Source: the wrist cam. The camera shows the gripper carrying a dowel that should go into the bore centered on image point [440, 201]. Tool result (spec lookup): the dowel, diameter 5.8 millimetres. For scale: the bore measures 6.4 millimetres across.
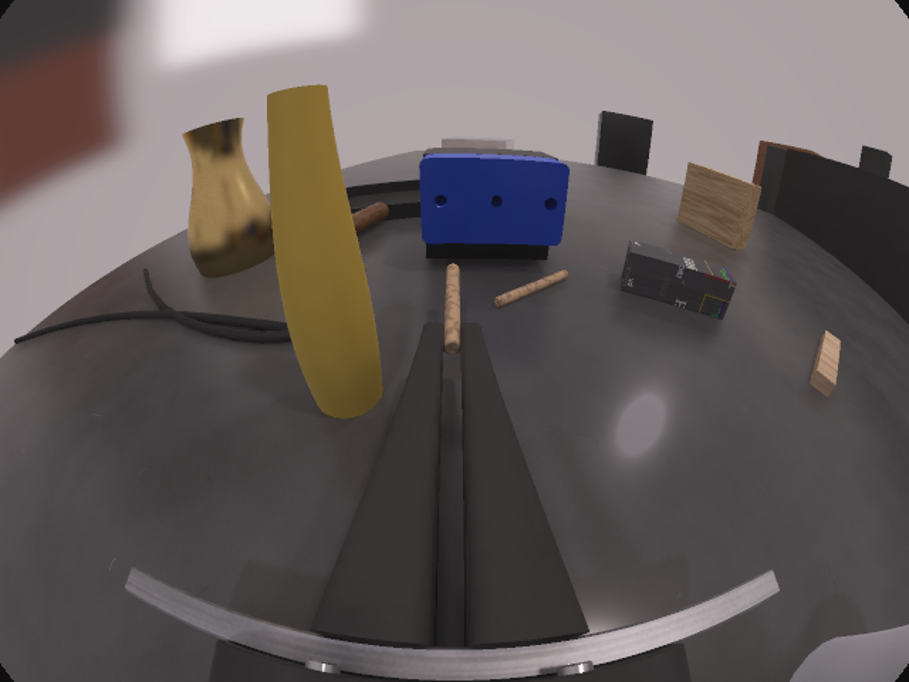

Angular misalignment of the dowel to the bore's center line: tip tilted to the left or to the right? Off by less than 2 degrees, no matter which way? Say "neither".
neither
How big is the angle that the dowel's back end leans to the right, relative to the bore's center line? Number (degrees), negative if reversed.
0
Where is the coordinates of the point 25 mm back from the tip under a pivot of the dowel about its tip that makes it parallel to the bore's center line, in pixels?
[452, 293]
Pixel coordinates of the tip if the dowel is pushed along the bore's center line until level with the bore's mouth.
[453, 235]
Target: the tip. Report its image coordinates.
[453, 268]
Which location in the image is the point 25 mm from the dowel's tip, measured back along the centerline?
[452, 293]
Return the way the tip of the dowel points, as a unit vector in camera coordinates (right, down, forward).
[0.00, -0.59, 0.81]
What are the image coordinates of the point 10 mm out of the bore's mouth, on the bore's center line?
[440, 205]
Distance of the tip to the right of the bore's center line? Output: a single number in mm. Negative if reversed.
8.9
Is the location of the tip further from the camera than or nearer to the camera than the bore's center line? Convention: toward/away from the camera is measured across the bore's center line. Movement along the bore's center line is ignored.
further
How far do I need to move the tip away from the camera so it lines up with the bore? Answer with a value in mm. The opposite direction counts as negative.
-21.0
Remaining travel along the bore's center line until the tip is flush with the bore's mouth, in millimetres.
Unclear when looking along the axis: roughly 41 to 63 mm. A side view would settle it.
